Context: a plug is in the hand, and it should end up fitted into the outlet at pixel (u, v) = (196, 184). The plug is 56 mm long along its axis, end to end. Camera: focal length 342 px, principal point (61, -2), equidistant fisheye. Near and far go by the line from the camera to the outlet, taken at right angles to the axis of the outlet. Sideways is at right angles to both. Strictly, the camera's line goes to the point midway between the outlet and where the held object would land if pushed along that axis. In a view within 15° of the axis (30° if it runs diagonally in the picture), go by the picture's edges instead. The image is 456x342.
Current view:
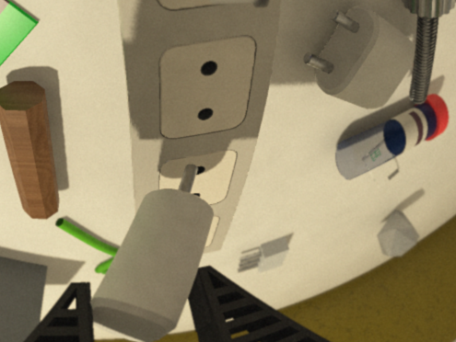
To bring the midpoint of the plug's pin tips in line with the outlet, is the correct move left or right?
right

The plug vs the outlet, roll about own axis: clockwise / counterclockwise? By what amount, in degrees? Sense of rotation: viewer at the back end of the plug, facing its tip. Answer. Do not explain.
10 degrees clockwise

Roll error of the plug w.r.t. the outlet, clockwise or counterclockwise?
clockwise

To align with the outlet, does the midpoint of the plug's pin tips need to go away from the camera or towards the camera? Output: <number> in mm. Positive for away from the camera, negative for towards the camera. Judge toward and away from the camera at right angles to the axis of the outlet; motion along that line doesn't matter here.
17.6

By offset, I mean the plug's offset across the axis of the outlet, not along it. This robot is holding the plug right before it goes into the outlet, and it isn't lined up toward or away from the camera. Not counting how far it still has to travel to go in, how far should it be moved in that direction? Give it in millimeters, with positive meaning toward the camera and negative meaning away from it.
-17.6 mm
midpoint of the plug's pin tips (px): (185, 182)
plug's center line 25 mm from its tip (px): (164, 240)
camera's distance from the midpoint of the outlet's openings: 15.0 cm
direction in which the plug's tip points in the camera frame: [0.48, -0.37, 0.79]
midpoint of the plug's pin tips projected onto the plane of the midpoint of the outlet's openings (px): (181, 162)
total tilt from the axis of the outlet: 24 degrees
